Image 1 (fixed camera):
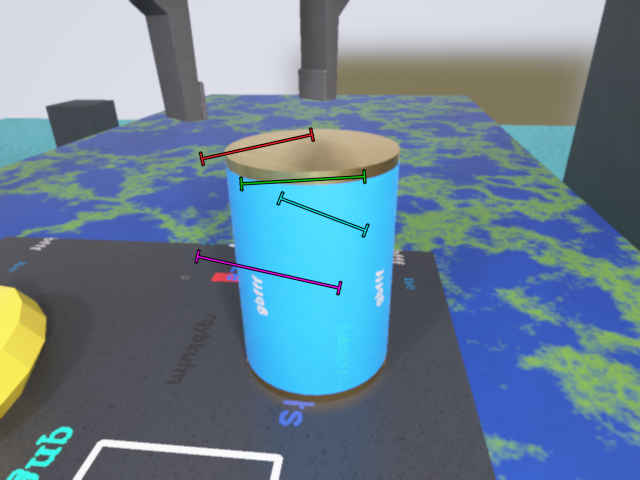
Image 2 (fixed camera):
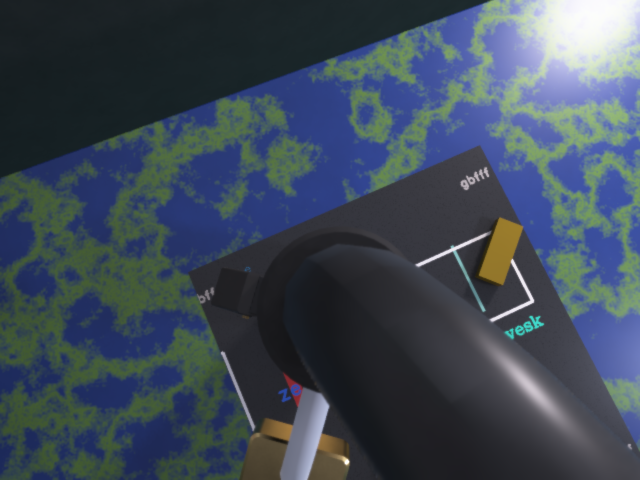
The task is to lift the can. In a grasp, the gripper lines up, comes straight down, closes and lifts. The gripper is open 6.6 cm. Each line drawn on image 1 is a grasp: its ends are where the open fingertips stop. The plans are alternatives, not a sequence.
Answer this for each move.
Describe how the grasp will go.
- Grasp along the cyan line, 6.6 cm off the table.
A finger hits the can on the way in.
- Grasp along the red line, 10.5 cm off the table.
It slips out as the fingers close.
